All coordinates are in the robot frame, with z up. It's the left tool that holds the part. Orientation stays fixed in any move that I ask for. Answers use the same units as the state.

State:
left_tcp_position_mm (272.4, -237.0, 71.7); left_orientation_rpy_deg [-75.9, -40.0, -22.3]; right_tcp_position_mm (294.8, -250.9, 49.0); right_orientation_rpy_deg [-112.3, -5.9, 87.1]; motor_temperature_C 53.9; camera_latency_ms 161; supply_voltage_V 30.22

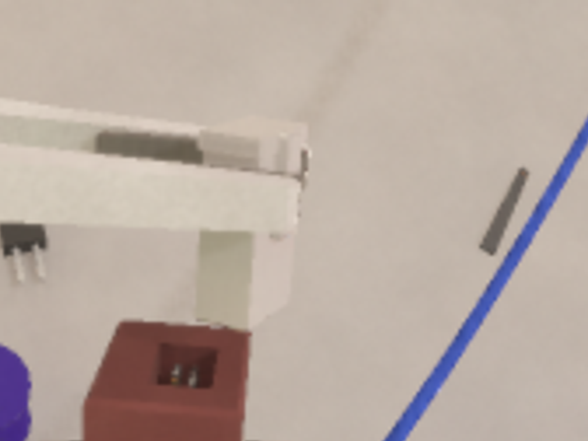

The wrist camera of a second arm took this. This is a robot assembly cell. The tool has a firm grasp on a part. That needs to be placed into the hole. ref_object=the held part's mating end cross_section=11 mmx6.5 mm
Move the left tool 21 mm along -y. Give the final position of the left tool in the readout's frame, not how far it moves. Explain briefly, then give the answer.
Now at (272.4, -237.0, 71.7)
Move by (0.0, -21.0, 0.0)
x: 272.4 + 0.0 = 272.4
y: -237.0 - 21.0 = -258.0
z: 71.7 + 0.0 = 71.7
Answer: (272.4, -258.0, 71.7)
